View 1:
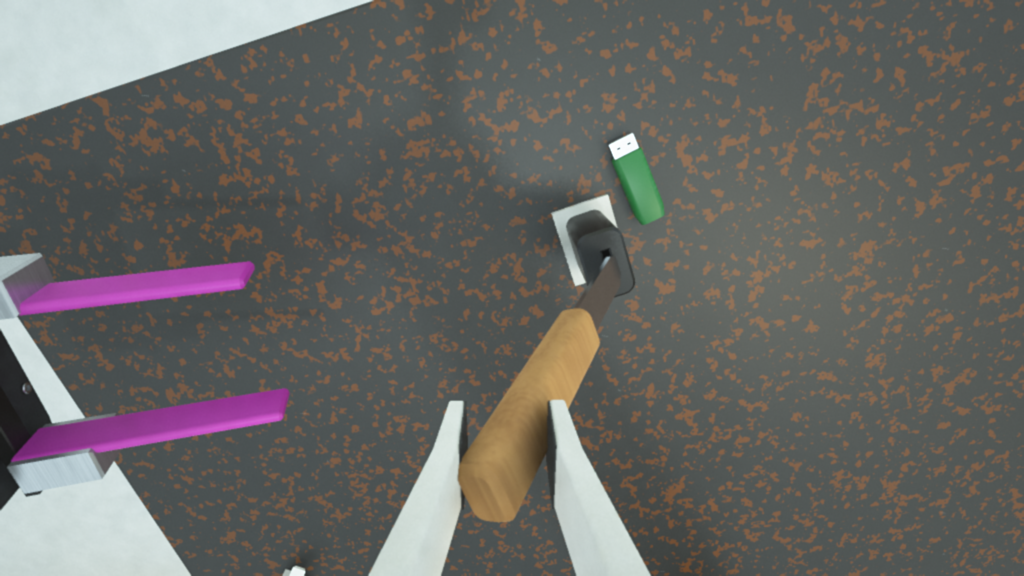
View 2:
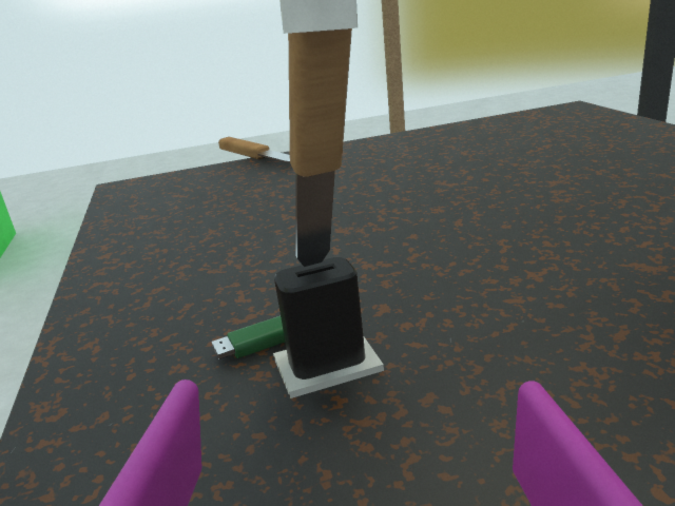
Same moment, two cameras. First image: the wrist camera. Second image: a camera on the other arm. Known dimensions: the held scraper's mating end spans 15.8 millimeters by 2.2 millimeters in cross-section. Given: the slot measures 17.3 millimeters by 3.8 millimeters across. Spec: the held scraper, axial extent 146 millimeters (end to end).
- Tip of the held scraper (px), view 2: (312, 263)
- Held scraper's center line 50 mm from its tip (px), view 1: (588, 314)
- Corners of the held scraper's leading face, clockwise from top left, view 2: (303, 265), (321, 260), (321, 262), (304, 267)
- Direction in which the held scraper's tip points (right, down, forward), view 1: [0.41, -0.44, 0.80]
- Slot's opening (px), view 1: (610, 266)
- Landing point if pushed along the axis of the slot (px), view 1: (616, 263)
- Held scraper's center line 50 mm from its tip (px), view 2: (315, 186)
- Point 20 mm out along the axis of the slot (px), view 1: (618, 279)
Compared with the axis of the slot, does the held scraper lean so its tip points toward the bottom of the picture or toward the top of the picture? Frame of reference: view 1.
Up
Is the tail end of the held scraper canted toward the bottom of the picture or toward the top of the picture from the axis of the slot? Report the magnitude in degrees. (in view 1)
Down, 9 deg
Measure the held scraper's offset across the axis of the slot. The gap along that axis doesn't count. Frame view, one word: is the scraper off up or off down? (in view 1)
up
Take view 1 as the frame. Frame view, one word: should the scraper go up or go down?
down
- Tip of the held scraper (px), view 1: (617, 264)
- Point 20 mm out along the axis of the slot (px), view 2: (310, 231)
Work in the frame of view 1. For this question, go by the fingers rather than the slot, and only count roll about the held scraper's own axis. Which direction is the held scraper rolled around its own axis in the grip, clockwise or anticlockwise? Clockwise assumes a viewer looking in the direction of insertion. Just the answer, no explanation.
Anticlockwise
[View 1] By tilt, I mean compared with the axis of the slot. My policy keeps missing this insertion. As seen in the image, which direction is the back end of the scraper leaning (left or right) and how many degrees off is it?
Left, 25 degrees
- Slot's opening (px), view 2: (315, 270)
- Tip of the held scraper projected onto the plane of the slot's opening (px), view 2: (313, 267)
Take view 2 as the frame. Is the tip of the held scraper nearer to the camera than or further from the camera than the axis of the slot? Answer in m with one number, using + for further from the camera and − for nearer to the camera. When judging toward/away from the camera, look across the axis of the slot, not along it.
0.0031
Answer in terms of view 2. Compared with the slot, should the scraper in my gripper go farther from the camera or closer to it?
It should go closer to the camera.
